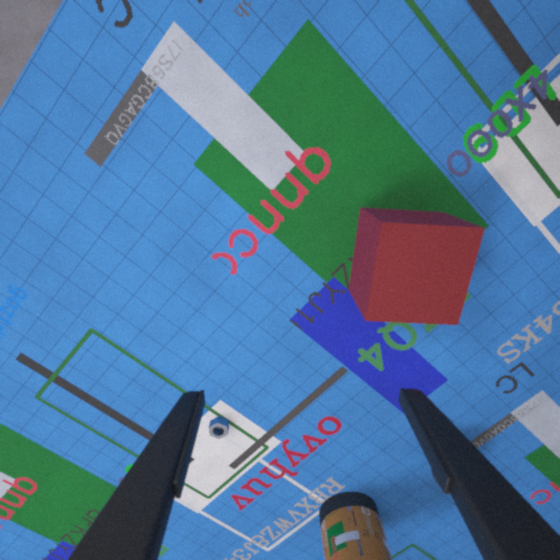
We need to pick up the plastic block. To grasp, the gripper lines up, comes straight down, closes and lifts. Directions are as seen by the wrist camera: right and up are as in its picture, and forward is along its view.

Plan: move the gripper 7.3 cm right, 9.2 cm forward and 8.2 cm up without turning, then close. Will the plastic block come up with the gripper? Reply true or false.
false

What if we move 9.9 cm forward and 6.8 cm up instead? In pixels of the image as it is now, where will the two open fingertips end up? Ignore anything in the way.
(239, 235) and (345, 235)

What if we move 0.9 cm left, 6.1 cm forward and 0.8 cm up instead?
(214, 341) and (342, 340)

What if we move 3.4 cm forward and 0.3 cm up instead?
(221, 362) and (372, 361)

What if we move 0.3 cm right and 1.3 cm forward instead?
(221, 384) and (396, 382)
